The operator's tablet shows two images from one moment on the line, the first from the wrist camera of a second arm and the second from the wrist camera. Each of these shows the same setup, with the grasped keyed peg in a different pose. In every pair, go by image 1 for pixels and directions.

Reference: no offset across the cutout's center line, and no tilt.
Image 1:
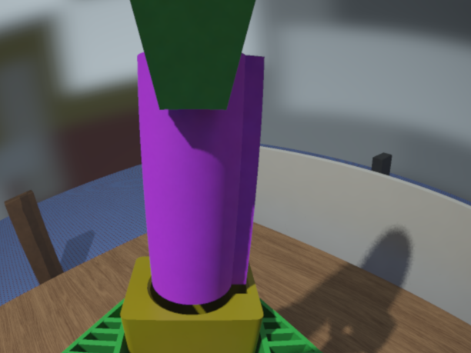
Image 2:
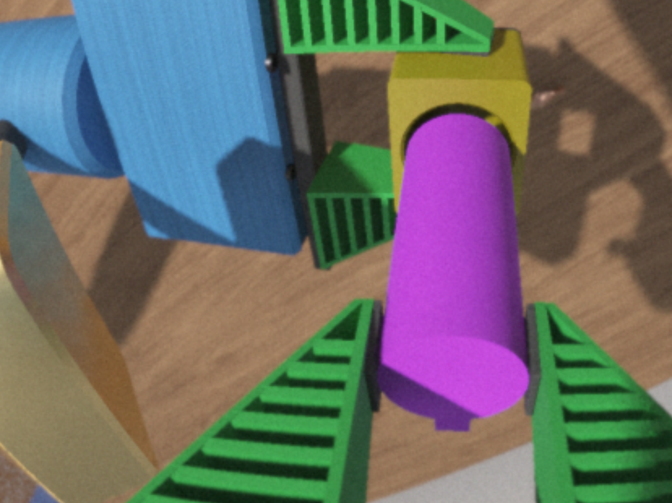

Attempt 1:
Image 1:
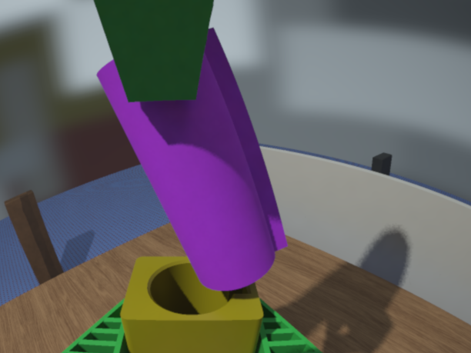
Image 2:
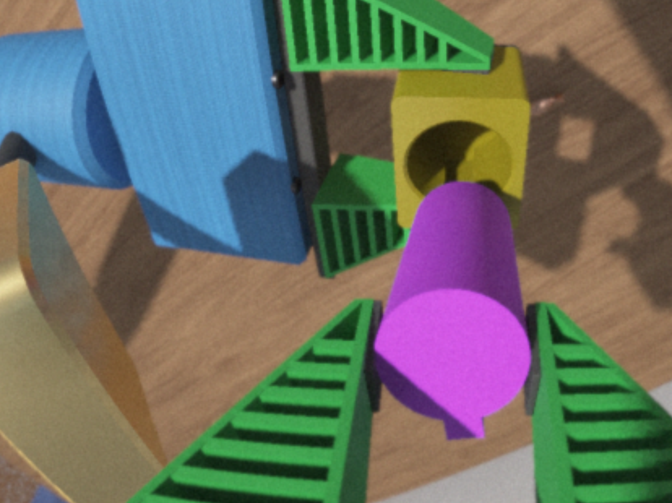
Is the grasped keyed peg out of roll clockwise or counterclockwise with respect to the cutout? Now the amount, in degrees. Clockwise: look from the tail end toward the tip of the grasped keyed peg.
counterclockwise, 9°
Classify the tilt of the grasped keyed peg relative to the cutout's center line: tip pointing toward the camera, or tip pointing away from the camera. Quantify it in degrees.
away, 3°
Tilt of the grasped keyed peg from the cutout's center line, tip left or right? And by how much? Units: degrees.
right, 22°
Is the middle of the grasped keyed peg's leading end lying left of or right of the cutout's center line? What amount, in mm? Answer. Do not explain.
right, 12.8 mm
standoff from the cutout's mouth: 7.4 mm
